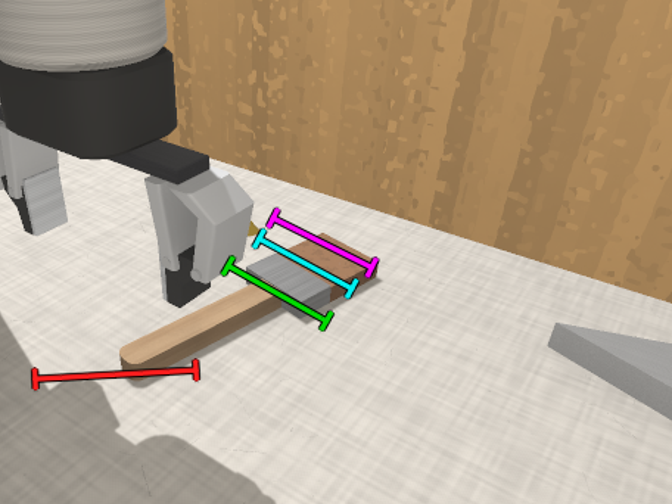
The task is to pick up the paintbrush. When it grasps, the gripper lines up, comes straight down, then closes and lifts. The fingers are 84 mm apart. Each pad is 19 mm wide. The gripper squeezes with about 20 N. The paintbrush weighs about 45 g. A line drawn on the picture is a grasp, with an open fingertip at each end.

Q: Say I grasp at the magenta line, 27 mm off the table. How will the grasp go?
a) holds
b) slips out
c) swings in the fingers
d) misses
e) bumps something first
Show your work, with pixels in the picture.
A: Open fingertips: (273, 218) and (371, 267)
Way in: clear.
Between the pads: nothing. They close 15 mm short of it.
Answer: d
